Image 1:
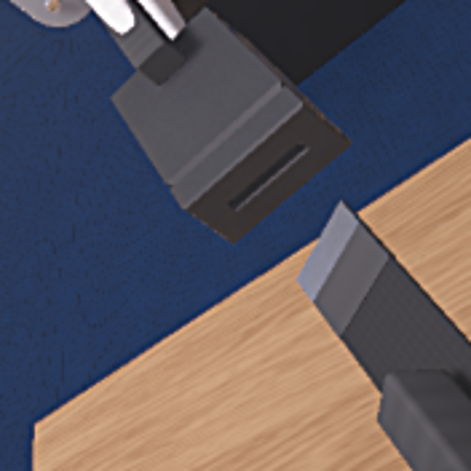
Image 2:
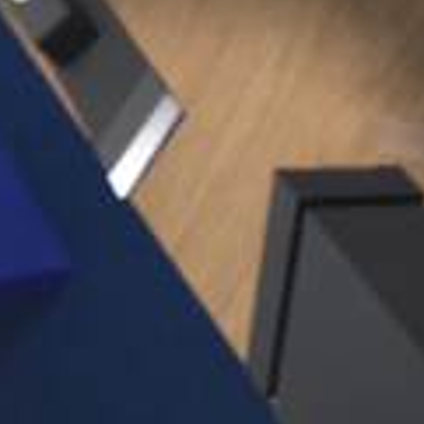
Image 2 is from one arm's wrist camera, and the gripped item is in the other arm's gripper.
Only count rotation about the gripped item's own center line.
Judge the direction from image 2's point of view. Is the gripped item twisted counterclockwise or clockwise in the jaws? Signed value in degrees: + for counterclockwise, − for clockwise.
17
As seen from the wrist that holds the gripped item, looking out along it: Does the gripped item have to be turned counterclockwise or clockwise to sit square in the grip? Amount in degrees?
Counterclockwise, 17°
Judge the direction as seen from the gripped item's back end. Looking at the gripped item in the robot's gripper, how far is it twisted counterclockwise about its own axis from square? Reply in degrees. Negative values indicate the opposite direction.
-17
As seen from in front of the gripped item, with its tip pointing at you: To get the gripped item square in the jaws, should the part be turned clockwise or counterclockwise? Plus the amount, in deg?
Clockwise, 17°
